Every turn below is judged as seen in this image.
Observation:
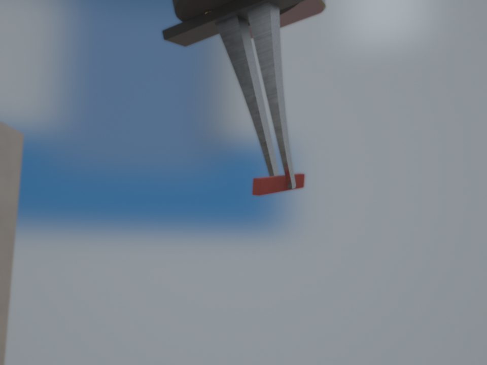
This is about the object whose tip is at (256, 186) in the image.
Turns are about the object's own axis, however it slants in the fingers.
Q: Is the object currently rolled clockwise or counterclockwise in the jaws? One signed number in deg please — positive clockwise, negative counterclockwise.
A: 17

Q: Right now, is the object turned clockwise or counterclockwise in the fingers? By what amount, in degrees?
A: Clockwise, 17 deg
